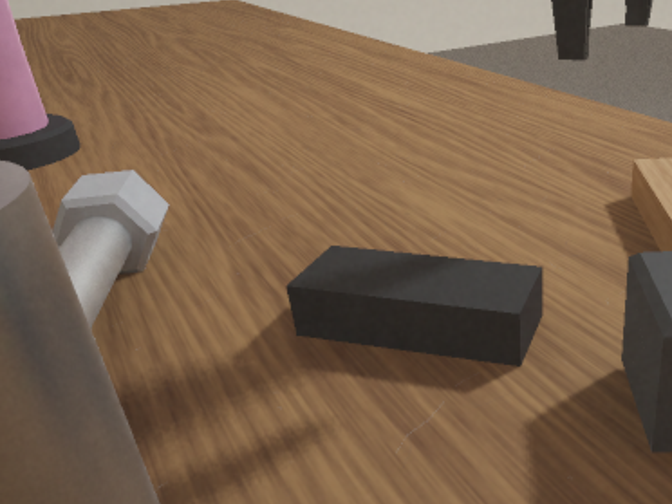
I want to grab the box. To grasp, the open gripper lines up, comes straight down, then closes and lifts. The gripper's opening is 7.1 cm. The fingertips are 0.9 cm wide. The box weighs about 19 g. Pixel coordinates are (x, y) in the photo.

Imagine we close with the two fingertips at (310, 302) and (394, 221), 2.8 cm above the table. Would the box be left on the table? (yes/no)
yes
